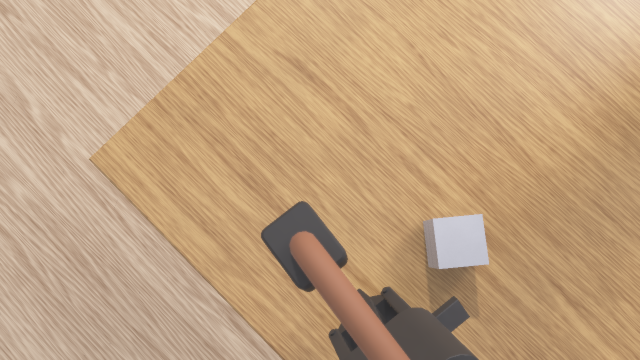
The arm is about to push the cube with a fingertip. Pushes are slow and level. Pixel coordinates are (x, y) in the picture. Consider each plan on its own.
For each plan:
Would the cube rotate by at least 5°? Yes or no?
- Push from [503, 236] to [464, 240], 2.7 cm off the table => No
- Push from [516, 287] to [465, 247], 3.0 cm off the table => No
